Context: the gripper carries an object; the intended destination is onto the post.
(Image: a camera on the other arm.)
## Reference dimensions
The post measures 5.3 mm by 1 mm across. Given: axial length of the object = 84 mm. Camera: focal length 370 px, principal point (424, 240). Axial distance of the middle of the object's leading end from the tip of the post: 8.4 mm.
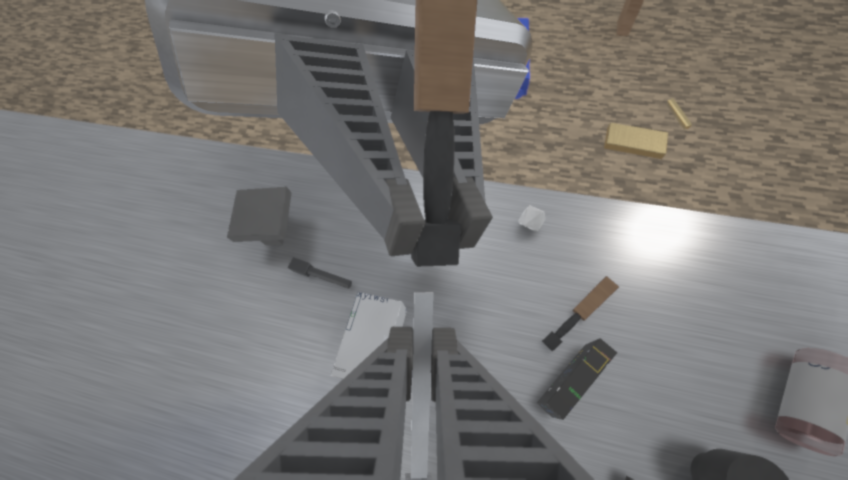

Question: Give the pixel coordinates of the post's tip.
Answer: (423, 293)
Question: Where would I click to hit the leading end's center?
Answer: (434, 261)
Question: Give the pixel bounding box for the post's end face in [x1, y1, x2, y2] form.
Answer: [414, 292, 433, 293]
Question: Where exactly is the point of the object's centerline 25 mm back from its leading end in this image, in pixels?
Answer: (438, 171)
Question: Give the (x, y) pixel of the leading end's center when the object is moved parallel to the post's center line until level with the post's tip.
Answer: (433, 289)
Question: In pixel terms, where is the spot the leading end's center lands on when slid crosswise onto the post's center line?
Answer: (424, 264)
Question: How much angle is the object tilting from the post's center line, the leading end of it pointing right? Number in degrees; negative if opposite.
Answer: -1
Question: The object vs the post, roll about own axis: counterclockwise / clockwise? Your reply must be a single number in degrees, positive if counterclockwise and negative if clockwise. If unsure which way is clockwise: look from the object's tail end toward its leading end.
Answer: 8
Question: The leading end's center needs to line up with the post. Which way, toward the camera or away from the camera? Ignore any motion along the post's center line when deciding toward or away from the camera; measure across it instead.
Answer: Toward
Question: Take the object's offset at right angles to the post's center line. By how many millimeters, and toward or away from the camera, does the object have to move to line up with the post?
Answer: 2.5 mm toward the camera.
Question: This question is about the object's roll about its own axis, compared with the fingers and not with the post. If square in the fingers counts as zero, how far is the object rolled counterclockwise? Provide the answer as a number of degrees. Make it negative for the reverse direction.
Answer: -11
